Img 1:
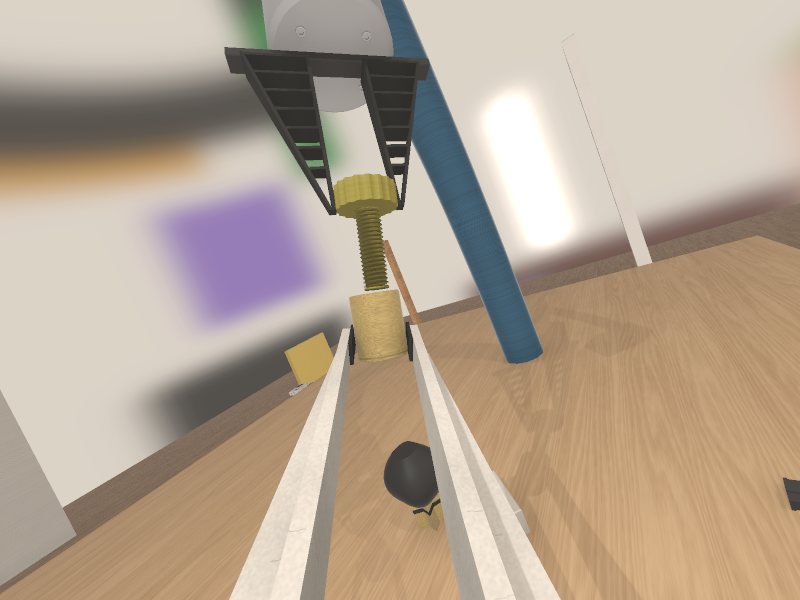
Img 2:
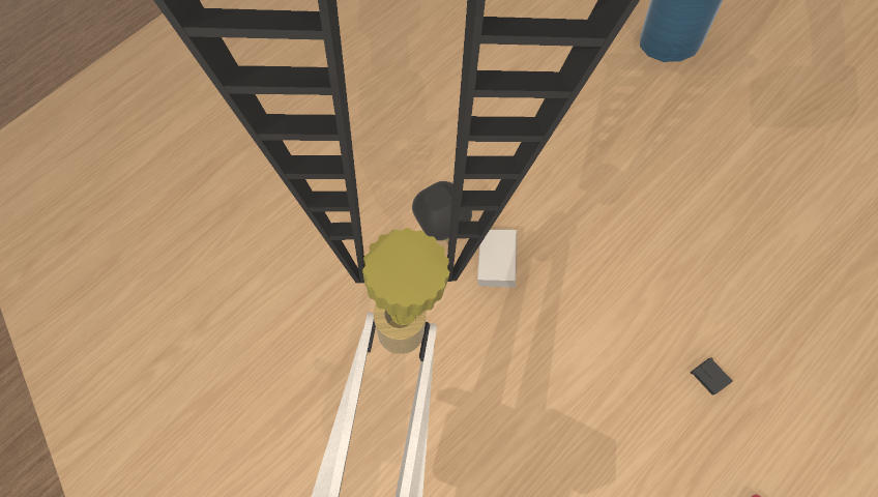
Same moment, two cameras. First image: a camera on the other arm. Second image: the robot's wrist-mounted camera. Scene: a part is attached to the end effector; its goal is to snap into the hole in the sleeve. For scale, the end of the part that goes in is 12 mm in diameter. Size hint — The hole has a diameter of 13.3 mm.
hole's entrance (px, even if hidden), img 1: [373, 293]
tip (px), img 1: [376, 289]
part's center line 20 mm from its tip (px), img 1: [371, 246]
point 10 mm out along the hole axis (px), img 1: [370, 271]
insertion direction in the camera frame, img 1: [0.15, 0.99, -0.03]
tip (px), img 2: [403, 312]
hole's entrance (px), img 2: [399, 313]
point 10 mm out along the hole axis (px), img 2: [399, 305]
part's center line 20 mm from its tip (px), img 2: [404, 296]
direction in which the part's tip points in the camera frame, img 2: [-0.10, 0.46, 0.88]
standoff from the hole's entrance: 2 mm
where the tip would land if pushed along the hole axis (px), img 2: [403, 313]
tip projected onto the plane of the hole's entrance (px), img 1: [377, 292]

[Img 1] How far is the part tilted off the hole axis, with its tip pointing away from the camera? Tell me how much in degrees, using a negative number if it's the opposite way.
-1

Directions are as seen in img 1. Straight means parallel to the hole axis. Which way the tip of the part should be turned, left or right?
It should be turned to the right.

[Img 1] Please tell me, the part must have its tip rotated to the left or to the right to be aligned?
To the right.

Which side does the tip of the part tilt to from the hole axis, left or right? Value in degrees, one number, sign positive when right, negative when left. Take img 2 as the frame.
-2

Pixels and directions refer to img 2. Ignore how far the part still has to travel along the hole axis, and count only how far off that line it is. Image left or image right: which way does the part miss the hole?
Image right

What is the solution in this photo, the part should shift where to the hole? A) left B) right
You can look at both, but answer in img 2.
A
